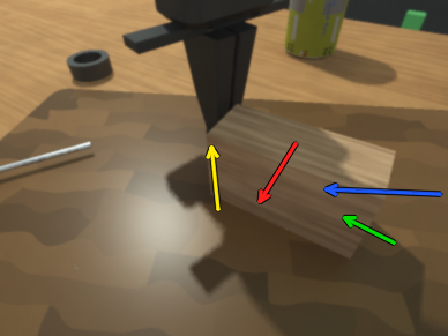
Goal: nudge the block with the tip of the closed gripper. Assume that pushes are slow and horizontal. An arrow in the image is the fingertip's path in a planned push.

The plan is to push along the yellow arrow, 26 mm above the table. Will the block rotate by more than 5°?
Yes
